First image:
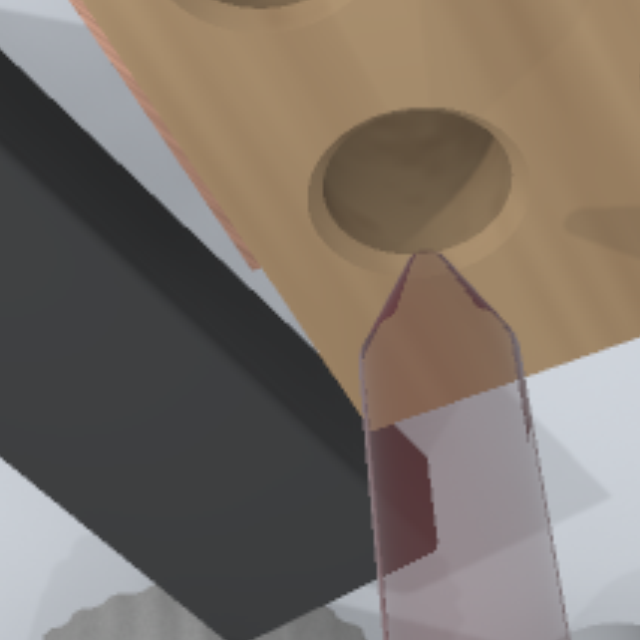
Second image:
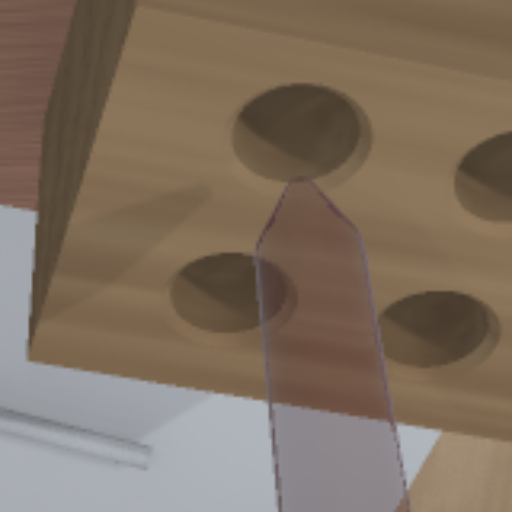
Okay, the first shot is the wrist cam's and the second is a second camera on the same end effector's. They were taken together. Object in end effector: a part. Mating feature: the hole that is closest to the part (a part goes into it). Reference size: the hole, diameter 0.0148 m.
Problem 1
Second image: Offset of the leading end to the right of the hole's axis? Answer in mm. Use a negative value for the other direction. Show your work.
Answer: Leading end at (300, 185), hole at (296, 142)
Gap along the axis ≈ 7.6 mm
Pushed straight in, it lands at (294, 140)
Its miss has a component of 1.6 px to the left
Scale that way ≈ 8.8 px/mm
Offset = 1.6 / 8.8 = 0.2 mm
Answer: -0.2

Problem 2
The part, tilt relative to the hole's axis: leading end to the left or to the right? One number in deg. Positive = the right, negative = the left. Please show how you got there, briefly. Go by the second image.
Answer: Leading end at (300, 185)
30 mm back along its center line: (328, 398)
If it were straight, that would be at (328, 398)
The difference has a component of 0.7 px to the right
At about 10.61 px/mm, that's 0.7 / 10.61 = 0.1 mm
Its tail end leans asin(0.1 / 30) = 0° that way
Answer: 0
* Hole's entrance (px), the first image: (418, 195)
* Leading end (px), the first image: (426, 263)
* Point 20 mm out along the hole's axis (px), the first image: (443, 377)
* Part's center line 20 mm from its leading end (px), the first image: (452, 460)
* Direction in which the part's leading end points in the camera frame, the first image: [0.02, -0.64, 0.76]
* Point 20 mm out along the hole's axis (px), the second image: (312, 267)
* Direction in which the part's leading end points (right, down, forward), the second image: [0.02, -0.64, 0.76]
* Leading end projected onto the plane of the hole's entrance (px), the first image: (417, 198)

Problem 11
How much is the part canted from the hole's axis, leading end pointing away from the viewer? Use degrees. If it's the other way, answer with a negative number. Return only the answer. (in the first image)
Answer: 0
